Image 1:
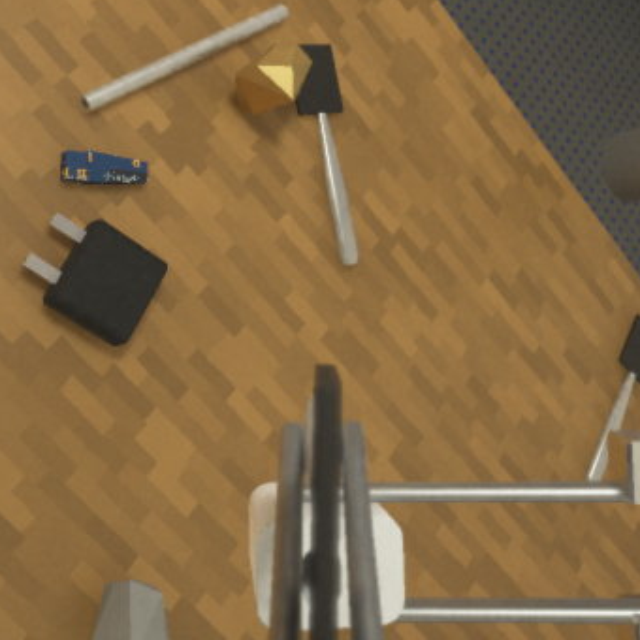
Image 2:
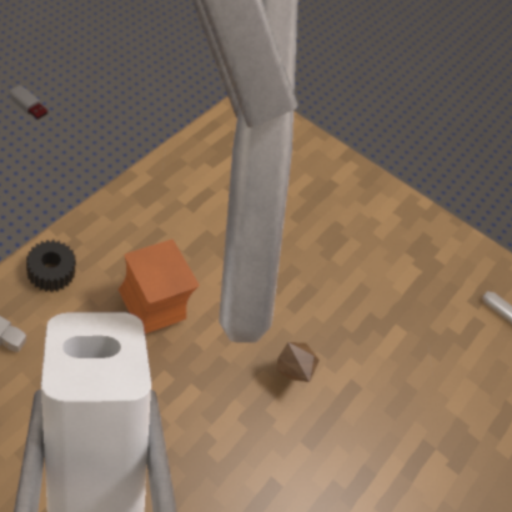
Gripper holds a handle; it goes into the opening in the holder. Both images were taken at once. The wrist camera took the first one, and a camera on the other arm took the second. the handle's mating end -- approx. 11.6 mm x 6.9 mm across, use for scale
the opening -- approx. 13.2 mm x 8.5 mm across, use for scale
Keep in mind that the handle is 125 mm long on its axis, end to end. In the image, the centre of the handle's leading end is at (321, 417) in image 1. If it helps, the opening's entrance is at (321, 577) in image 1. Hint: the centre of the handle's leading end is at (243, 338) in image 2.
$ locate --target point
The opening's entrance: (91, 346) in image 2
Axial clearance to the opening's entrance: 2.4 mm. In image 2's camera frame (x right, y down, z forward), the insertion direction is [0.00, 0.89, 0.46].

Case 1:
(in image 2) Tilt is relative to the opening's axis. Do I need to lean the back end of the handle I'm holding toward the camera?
Yes.
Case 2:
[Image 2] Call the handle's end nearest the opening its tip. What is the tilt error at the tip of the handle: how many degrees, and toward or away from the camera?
6° toward the camera
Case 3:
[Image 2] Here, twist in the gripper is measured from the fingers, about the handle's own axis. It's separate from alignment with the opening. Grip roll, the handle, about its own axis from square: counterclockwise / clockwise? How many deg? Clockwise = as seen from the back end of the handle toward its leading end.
2° clockwise
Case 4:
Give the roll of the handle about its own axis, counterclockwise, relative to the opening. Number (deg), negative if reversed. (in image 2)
-2
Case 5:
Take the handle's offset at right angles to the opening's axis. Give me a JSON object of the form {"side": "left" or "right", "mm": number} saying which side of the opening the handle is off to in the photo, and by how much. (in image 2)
{"side": "right", "mm": 33.6}
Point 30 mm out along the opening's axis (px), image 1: (339, 620)
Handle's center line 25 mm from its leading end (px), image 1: (321, 430)
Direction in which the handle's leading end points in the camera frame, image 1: [-0.01, 0.13, 0.99]
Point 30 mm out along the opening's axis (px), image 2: (91, 226)
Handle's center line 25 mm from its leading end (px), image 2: (253, 233)
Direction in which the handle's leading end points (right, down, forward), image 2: [0.00, 0.93, 0.36]
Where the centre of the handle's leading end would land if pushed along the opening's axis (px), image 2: (242, 347)
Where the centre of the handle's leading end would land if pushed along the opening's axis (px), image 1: (320, 416)
